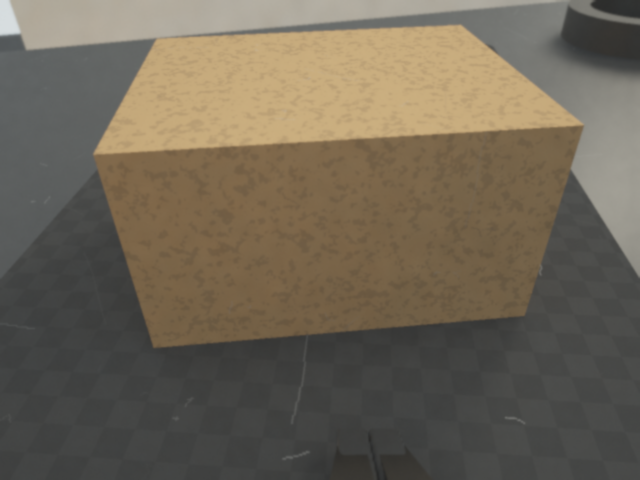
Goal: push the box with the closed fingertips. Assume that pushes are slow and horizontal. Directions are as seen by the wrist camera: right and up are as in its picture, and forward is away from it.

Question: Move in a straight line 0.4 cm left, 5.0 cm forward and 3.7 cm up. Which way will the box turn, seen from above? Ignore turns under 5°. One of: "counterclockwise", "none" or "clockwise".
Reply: none

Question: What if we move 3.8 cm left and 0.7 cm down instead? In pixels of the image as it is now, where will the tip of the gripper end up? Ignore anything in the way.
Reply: (216, 471)
